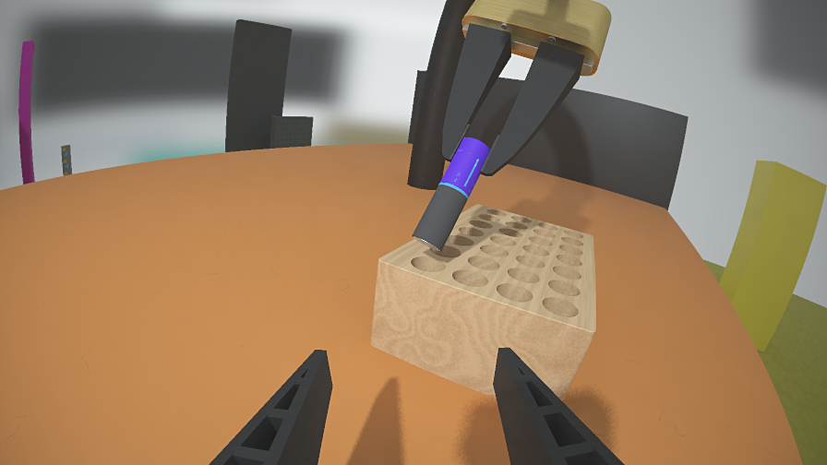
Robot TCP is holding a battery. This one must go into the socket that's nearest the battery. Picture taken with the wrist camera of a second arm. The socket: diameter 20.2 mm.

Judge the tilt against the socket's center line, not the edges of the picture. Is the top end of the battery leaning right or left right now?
Right
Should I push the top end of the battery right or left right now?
Left
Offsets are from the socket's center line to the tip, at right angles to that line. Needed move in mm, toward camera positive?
-4 mm
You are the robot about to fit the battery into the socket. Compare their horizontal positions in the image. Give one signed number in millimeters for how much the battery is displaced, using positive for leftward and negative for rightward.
+3 mm
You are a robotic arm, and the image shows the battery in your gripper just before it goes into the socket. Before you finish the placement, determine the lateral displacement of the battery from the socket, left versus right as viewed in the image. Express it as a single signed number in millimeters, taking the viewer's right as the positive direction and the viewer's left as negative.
-3 mm
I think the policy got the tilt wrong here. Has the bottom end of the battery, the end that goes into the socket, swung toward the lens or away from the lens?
toward
